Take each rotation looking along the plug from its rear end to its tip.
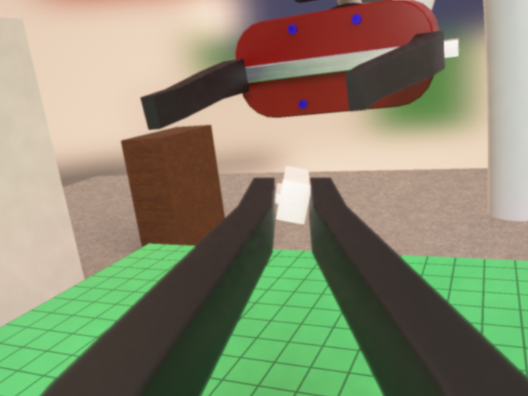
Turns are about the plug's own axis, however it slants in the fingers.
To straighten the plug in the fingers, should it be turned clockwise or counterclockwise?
counterclockwise
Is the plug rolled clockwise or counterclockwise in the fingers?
clockwise
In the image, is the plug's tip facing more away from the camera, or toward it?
away
